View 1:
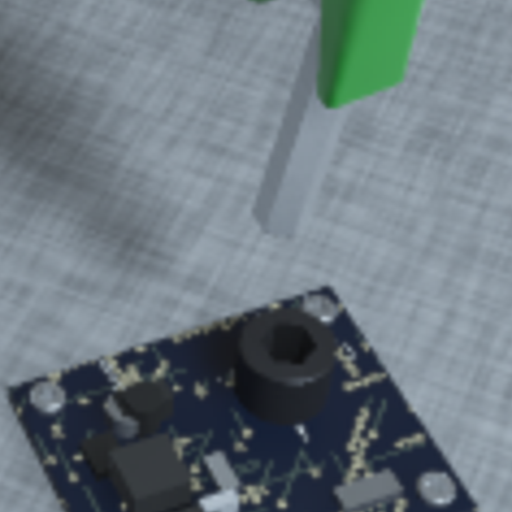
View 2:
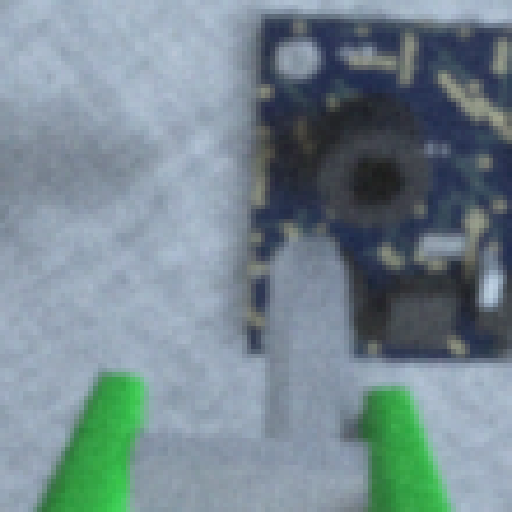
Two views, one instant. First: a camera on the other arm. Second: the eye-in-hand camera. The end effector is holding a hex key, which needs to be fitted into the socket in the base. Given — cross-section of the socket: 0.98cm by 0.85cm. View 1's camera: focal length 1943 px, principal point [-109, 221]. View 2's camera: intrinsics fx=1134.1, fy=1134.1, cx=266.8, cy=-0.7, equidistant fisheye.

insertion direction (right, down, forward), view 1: [0.04, 0.66, 0.75]
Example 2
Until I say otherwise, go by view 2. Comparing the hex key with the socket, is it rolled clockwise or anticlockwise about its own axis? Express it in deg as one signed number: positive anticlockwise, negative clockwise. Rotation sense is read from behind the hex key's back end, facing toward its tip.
0
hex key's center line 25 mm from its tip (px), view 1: [317, 110]
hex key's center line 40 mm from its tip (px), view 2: [310, 449]
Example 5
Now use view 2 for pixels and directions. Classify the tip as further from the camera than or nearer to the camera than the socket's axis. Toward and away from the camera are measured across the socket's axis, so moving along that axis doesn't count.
nearer
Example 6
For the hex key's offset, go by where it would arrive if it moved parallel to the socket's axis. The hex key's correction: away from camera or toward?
Away from the camera.
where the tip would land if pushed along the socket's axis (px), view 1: [264, 301]
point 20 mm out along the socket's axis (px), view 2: [382, 263]
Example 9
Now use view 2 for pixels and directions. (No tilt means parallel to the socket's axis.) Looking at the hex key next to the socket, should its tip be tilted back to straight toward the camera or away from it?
Its tip should be tilted back toward the camera.
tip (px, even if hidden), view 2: [307, 264]
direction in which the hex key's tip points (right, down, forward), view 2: [0.02, -0.24, 0.97]
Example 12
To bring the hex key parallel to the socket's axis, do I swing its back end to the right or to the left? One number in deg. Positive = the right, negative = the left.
-1
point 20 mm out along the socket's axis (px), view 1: [302, 268]
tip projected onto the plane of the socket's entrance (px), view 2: [307, 176]
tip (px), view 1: [278, 220]
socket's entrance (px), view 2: [374, 182]
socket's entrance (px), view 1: [288, 343]
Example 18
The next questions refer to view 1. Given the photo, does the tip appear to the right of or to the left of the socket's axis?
left
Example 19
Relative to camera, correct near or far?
Near
